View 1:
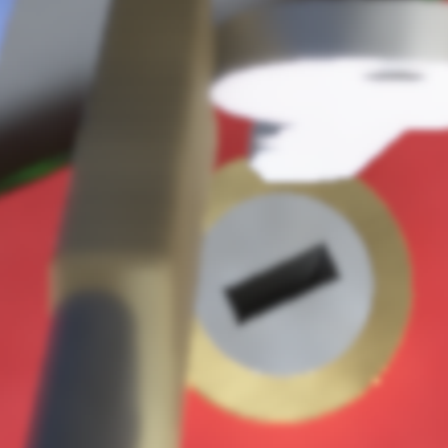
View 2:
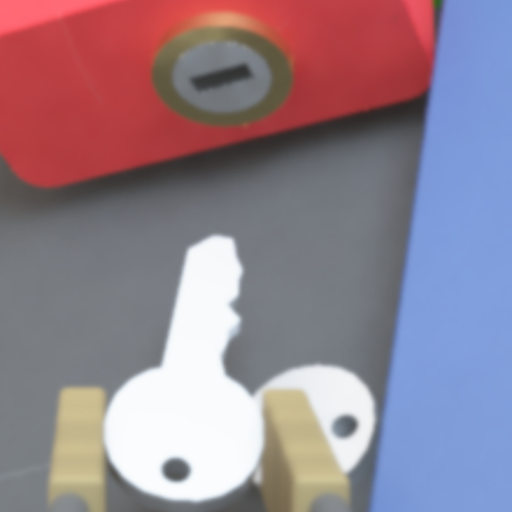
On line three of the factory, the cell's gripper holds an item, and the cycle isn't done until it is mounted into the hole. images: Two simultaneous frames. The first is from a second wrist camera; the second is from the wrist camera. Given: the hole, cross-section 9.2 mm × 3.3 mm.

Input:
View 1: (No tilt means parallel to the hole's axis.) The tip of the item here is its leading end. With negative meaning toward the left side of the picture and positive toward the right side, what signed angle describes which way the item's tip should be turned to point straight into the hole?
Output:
+5.9°

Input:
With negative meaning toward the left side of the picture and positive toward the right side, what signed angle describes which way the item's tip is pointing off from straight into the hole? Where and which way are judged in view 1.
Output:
-5.9°

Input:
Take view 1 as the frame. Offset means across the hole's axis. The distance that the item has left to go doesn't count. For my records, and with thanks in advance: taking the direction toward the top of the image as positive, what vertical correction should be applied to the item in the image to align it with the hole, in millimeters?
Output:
-3.4 mm

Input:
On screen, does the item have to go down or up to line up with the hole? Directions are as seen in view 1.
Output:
Down

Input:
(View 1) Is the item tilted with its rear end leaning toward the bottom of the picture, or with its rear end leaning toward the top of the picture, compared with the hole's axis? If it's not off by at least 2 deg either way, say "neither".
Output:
Down

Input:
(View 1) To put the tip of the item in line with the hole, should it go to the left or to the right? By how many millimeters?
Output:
1.8 mm right

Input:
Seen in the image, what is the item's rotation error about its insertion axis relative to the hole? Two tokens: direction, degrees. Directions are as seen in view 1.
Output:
clockwise 25.9

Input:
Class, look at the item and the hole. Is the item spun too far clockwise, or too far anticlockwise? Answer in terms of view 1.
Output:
clockwise

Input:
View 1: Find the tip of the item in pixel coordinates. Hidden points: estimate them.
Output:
(283, 160)

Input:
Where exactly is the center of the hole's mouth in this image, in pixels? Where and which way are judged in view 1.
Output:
(282, 283)

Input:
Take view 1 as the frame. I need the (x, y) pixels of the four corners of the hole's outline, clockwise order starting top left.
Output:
(220, 289), (325, 240), (343, 278), (238, 327)

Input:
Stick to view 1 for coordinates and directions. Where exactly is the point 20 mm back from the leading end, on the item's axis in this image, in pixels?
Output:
(336, 106)

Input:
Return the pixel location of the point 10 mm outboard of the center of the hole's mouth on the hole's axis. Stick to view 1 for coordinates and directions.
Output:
(290, 259)

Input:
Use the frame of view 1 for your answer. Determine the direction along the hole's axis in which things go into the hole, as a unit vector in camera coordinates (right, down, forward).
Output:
[-0.10, 0.40, 0.91]

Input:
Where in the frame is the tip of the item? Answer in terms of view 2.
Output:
(222, 244)

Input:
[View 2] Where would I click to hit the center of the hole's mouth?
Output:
(221, 77)

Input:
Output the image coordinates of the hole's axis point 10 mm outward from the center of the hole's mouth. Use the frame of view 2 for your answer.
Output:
(218, 127)

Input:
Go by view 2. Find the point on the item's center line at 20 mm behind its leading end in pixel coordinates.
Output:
(199, 360)

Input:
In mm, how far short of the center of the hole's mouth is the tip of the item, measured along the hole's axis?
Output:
28.3 mm

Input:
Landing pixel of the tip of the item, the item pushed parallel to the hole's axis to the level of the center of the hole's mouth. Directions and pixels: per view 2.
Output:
(232, 94)

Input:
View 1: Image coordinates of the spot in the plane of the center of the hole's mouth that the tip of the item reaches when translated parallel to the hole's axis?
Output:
(260, 240)
